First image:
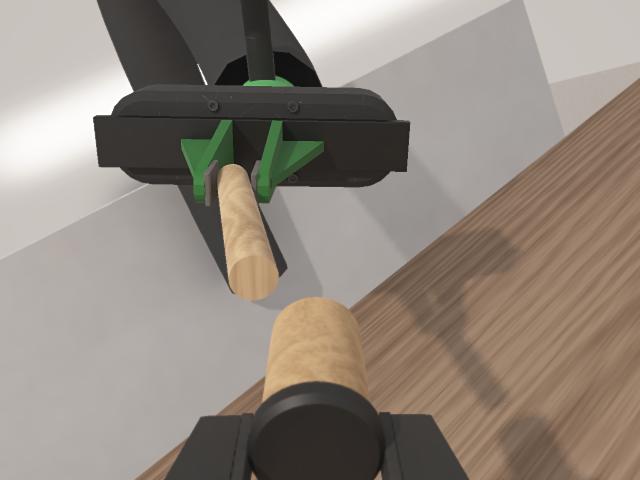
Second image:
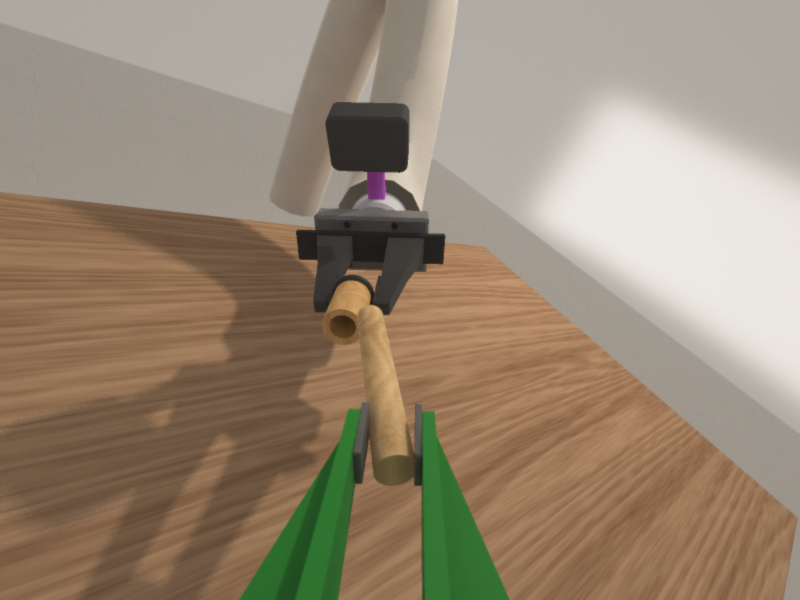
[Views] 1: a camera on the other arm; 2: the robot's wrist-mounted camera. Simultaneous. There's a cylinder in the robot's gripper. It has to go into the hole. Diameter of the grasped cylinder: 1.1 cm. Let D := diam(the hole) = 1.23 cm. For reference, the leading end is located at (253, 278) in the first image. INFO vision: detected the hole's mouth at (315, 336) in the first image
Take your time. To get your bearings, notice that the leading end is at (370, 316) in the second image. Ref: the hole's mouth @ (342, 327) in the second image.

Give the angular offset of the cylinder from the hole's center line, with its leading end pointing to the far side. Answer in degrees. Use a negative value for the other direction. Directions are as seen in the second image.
4
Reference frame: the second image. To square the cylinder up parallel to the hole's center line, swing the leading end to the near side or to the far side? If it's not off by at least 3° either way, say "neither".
near side
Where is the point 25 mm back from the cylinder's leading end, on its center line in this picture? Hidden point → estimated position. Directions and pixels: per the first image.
(245, 236)
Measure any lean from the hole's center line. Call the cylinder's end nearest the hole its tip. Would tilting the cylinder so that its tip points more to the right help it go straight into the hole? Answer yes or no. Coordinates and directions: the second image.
yes
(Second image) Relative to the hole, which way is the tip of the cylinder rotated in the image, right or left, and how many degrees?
Left, 10 degrees
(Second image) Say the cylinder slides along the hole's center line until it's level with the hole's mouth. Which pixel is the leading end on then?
(371, 308)
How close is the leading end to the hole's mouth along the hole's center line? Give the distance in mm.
7.4 mm
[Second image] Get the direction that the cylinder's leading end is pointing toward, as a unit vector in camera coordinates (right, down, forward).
[-0.15, -0.45, 0.88]
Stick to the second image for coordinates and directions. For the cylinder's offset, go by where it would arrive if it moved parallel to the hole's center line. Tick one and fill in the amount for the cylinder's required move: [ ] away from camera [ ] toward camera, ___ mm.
Away from camera, 13.7 mm
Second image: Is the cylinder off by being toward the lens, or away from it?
Toward the lens, 13.7 mm.
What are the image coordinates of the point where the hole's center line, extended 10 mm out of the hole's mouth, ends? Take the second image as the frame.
(338, 339)
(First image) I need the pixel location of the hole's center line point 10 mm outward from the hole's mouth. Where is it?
(315, 314)
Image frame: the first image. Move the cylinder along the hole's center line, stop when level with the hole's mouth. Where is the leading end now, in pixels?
(250, 293)
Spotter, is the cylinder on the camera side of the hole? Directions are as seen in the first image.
Yes
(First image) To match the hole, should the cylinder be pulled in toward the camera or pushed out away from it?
Pushed out
